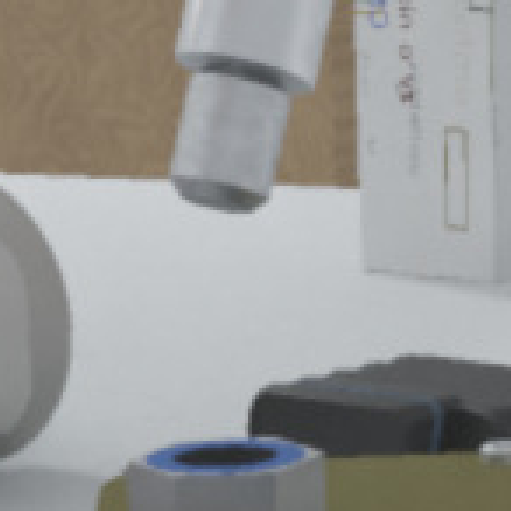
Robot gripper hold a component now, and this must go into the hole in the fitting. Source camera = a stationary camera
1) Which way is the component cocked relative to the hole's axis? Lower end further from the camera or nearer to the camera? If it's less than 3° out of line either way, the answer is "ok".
nearer
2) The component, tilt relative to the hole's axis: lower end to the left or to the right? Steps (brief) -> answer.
Lower end at (215, 204)
10 mm back along its center line: (236, 110)
If it were straight, that would be at (211, 107)
The difference has a component of 24.5 px to the right
At about 9.54 px/mm, that's 24.5 / 9.54 = 2.6 mm
Its tail end leans asin(2.6 / 10) = 15° that way, so its lower end points to the left
Answer: left
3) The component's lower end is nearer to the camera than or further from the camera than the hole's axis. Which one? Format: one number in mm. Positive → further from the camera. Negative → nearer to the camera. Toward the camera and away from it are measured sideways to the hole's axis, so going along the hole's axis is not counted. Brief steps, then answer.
Lower end at (215, 204), hole at (225, 456)
Gap along the axis ≈ 26.4 mm
Pushed straight in, it lands at (226, 452)
Its miss has a component of 4.6 px further from the camera
Scale that way ≈ 1.9 px/mm
Offset = 4.6 / 1.9 = 2.4 mm
Answer: 2.4
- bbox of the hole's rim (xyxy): [172, 445, 278, 468]
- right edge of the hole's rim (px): (278, 454)
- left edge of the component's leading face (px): (180, 197)
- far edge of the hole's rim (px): (225, 445)
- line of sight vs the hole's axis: 78°
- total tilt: 21°
